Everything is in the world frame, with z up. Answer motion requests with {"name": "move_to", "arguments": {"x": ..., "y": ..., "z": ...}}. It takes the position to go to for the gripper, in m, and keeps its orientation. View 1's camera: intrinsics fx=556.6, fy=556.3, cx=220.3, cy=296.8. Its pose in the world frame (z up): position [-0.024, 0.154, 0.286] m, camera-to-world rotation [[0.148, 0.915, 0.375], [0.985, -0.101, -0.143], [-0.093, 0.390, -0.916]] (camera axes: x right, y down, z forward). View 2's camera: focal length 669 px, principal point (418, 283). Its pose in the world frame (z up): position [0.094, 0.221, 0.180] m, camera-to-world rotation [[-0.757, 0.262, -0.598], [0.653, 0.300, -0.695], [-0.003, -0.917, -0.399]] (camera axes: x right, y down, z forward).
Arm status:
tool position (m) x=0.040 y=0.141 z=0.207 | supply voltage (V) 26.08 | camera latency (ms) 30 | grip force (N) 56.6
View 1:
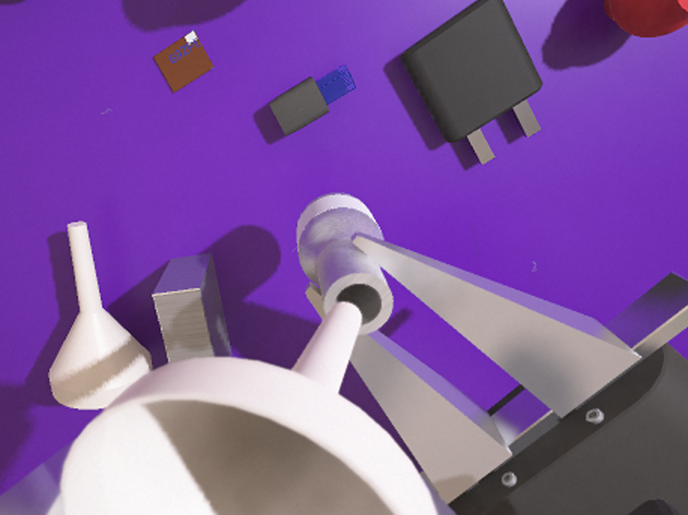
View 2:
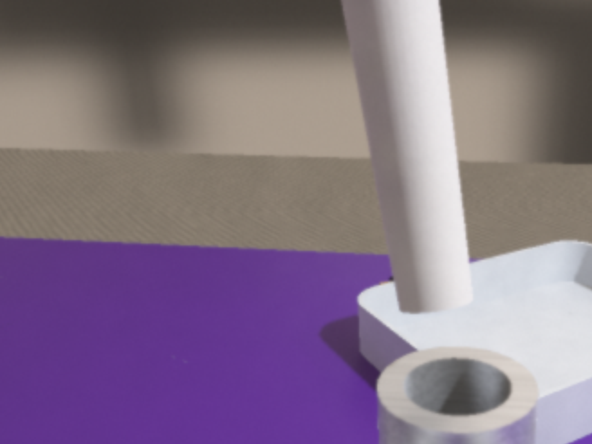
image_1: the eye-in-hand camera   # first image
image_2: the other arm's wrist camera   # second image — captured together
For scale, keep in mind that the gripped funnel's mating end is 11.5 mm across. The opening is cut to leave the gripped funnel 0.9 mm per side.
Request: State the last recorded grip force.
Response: 56.6 N

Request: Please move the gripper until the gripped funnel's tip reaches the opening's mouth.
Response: {"name": "move_to", "arguments": {"x": 0.041, "y": 0.146, "z": 0.198}}
